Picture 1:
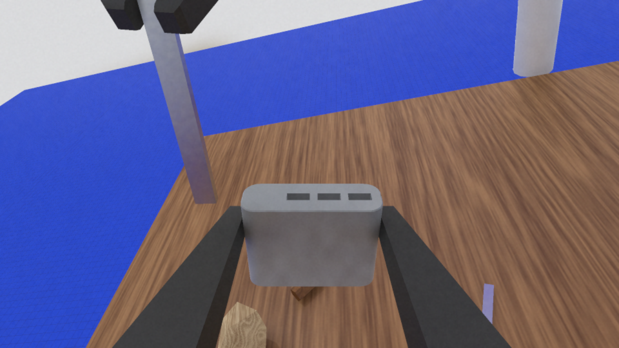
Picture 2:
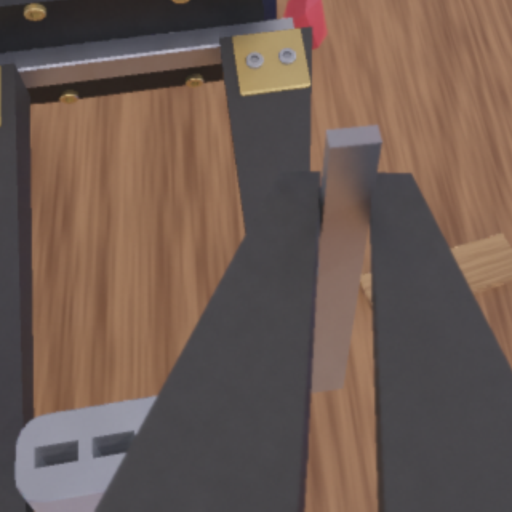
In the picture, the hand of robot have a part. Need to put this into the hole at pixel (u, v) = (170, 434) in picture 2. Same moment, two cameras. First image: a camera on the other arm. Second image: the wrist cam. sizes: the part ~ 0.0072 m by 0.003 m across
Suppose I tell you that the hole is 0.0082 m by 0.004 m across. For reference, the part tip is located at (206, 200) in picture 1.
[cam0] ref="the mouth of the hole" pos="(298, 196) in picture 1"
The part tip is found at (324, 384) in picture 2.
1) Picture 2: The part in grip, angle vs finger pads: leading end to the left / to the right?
Left
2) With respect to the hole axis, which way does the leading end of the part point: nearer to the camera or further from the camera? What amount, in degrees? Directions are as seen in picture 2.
Nearer, 2 degrees
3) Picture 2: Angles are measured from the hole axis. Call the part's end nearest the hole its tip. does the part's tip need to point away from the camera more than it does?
yes
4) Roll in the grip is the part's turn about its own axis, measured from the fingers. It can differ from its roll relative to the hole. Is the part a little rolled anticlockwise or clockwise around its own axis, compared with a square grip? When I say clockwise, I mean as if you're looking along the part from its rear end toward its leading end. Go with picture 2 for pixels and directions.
Anticlockwise
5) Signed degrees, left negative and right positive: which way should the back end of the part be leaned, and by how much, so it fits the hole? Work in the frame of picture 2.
-3°
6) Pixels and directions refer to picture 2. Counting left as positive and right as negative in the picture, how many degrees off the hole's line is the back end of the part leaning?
-3°
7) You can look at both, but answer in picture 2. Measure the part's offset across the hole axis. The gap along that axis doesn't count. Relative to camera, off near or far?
Far
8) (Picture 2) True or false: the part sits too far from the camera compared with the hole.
True
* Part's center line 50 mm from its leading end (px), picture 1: (168, 54)
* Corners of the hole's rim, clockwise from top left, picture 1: (287, 193), (309, 193), (309, 200), (286, 200)
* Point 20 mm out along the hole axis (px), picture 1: (297, 146)
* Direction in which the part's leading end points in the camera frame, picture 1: [0.04, 0.82, 0.58]
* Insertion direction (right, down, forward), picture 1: [0.00, 0.84, 0.55]
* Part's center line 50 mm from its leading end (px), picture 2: (339, 255)
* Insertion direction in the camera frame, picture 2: [-0.01, 0.62, 0.78]
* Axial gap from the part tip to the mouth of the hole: 1.3 mm
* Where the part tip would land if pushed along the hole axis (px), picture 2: (323, 386)
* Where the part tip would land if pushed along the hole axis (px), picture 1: (207, 204)
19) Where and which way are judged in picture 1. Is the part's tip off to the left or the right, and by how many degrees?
The right, 3°
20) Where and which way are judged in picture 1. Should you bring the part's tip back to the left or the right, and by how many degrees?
The left, 3°
